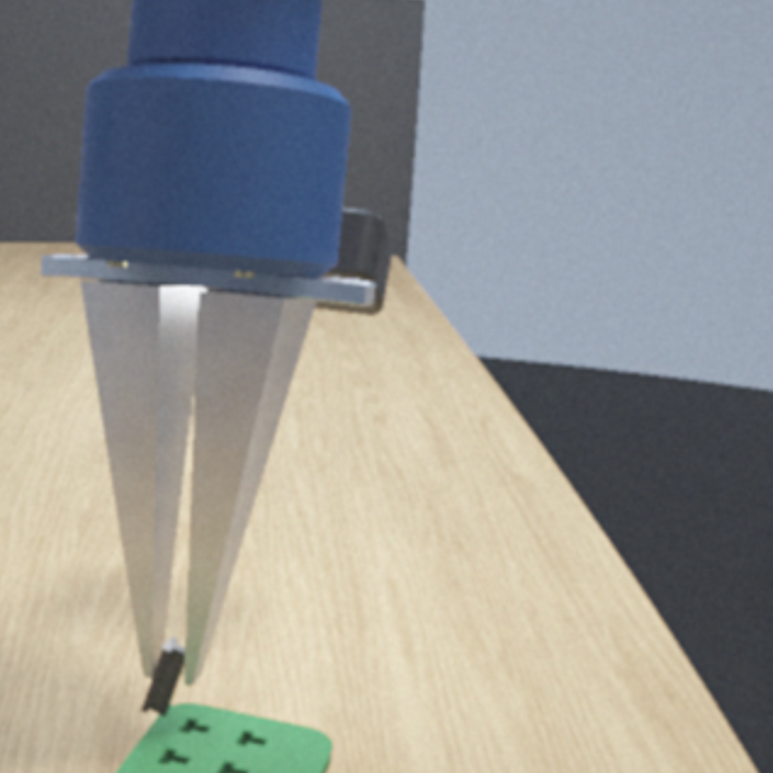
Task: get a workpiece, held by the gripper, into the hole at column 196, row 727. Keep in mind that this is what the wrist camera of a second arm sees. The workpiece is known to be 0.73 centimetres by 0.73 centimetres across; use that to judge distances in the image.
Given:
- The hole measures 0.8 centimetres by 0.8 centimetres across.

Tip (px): (155, 709)
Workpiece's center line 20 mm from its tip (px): (174, 658)
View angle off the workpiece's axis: 53°
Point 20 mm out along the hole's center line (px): (197, 669)
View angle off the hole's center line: 57°
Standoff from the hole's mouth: 5.2 mm
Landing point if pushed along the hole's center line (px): (155, 724)
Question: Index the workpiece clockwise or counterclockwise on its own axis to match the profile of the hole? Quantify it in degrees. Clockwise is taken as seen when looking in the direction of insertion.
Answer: Can't tell exactly from this view: somewhere between 20° clockwise and 24° counterclockwise. I'd look again from closer, or from another side.
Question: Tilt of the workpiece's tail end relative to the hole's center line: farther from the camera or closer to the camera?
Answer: Closer
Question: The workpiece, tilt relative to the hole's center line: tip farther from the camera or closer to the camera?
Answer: Farther
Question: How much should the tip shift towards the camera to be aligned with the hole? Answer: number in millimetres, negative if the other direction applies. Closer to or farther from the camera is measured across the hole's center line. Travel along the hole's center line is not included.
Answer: +1.0
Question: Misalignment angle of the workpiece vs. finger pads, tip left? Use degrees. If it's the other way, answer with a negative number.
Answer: +17
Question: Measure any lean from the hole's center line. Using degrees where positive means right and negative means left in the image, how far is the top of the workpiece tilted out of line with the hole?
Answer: 16°
